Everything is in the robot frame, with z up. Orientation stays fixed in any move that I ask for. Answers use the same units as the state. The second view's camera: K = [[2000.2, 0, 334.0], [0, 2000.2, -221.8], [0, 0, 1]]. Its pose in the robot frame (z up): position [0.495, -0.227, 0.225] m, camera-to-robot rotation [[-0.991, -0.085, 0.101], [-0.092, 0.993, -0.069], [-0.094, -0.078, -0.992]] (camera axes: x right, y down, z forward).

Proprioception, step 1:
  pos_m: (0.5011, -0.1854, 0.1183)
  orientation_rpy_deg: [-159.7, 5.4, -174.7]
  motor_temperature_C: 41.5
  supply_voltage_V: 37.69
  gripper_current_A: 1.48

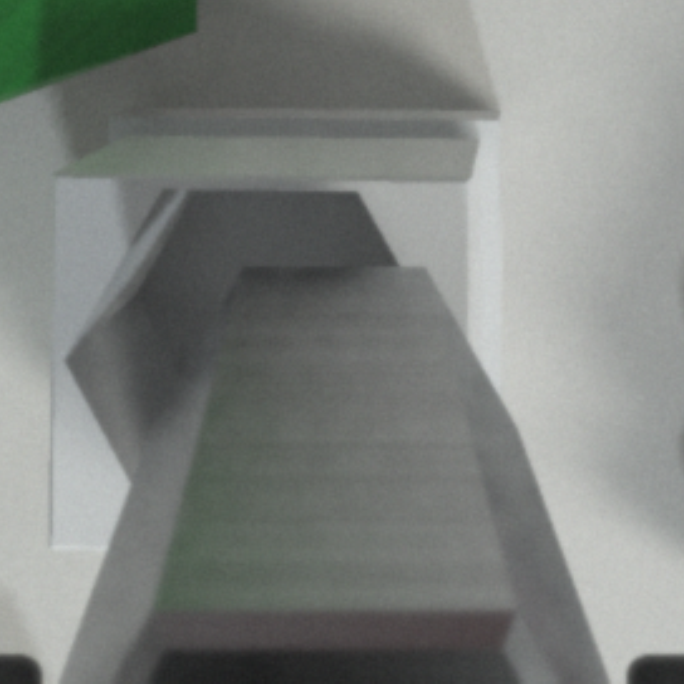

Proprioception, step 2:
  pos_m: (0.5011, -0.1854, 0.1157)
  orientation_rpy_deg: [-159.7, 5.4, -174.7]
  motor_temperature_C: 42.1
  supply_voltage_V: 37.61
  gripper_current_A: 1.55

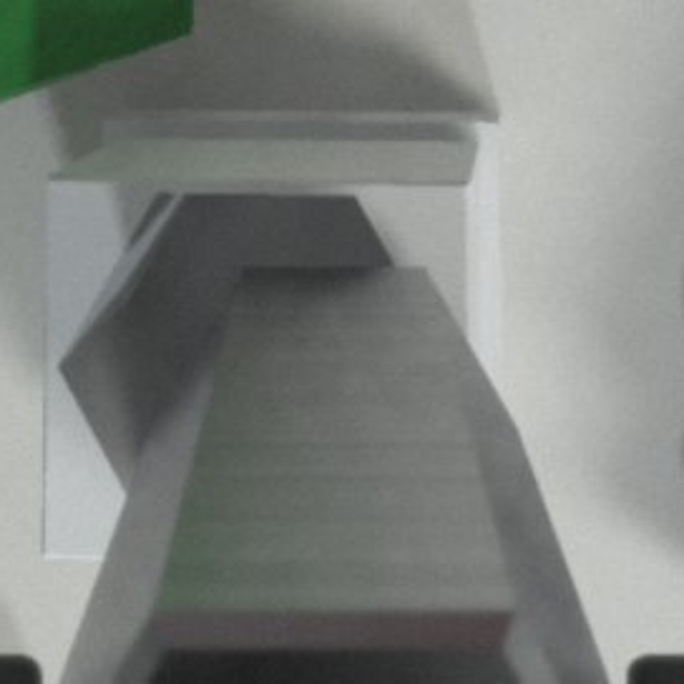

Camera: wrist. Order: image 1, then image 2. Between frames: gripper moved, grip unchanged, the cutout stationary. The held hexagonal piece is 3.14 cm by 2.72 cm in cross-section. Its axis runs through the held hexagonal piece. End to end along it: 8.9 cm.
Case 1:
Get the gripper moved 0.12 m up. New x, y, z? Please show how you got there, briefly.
Now at (0.5011, -0.1854, 0.1157)
Move by (0.0000, 0.0000, 0.1200)
x: 0.5011 + 0.0000 = 0.5011
y: -0.1854 + 0.0000 = -0.1854
z: 0.1157 + 0.1200 = 0.2357
Final answer: (0.5011, -0.1854, 0.2357)

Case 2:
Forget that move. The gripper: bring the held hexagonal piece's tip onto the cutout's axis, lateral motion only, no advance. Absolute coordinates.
(0.5087, -0.1885, 0.1157)

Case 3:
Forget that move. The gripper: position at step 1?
(0.5011, -0.1854, 0.1183)

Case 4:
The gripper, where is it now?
(0.5011, -0.1854, 0.1157)

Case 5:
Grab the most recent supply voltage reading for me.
37.61 V
